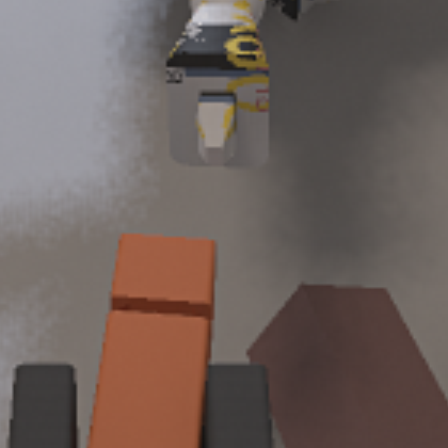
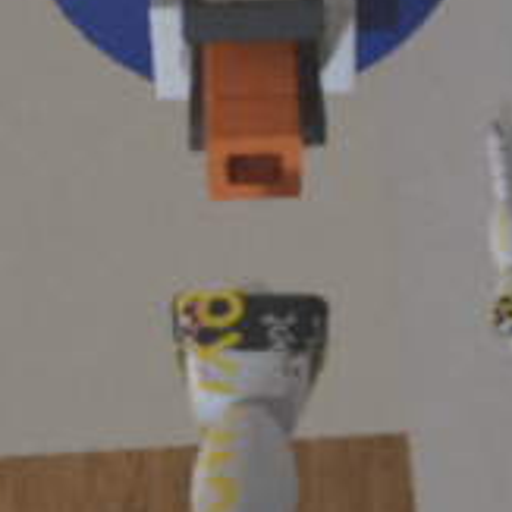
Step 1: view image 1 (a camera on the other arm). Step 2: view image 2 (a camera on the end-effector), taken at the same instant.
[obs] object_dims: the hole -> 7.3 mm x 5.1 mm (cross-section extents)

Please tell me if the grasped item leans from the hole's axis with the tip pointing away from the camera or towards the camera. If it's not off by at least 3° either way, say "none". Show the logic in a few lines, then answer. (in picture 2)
If it were straight, the grasped item would be seen about 43° from end-on
It's seen about 43° from end-on
Its tail end leans 43 - 43 = 0°
Final answer: none

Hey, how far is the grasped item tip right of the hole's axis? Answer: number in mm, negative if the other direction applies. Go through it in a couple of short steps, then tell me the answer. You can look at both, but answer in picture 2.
Tip at (252, 286), hole at (254, 169)
Gap along the axis ≈ 17.7 mm
Pushed straight in, it lands at (249, 192)
Its miss has a component of 5.7 px left
Scale that way ≈ 7.9 px/mm
Offset = 5.7 / 7.9 = 0.7 mm
Final answer: -0.7

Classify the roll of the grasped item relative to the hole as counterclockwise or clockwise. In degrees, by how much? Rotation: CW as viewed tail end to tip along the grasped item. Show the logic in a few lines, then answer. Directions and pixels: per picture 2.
Across its tip, its midline runs from (240, 286) to (263, 287)
Matched to the hole, that would run from (240, 287) to (263, 286)
So it's rolled about 2° clockwise
Final answer: 2° clockwise

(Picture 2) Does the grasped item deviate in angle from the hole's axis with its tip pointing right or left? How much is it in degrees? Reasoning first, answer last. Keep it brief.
Tip at (252, 286)
30 mm back along its center line: (244, 487)
If it were straight, that would be at (257, 487)
The difference has a component of 13.3 px left
At about 9.82 px/mm, that's 13.3 / 9.82 = 1.4 mm
Its tail end leans asin(1.4 / 30) = 3° that way, so its tip points right
Final answer: 3° right

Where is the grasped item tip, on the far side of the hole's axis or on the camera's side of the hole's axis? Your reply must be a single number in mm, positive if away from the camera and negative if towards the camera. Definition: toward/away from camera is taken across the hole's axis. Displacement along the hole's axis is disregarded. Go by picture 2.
+3.7

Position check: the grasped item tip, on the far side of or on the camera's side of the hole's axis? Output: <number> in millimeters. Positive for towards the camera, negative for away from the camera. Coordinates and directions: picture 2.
-3.7

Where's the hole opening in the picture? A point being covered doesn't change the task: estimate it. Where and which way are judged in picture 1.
(167, 278)

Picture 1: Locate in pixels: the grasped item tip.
(214, 156)

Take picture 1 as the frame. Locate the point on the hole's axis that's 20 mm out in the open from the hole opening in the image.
(182, 145)

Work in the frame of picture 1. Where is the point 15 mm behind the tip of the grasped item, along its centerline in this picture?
(221, 66)

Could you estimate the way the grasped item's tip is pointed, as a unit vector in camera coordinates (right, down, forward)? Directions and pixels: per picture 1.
[-0.10, 0.58, -0.81]

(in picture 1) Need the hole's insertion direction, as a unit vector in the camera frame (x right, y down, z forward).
[-0.10, 0.54, -0.83]

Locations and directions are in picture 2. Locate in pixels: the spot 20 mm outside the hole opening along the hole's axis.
(257, 276)

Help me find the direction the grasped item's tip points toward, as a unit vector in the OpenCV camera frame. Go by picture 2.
[0.03, -0.61, 0.79]

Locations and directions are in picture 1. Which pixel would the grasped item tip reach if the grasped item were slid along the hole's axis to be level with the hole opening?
(203, 275)

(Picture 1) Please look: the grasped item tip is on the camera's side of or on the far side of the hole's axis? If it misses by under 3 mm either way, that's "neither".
neither

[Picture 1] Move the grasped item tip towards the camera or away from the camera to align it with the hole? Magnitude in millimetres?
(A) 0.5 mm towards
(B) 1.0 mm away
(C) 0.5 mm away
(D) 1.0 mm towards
B
